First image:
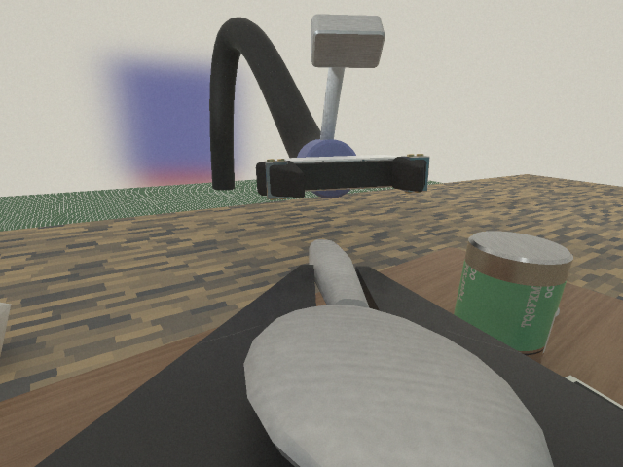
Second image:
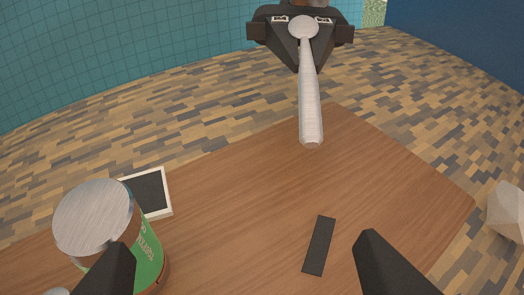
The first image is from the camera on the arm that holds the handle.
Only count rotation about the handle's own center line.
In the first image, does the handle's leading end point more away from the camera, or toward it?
Away

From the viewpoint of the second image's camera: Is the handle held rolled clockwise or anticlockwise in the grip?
Anticlockwise
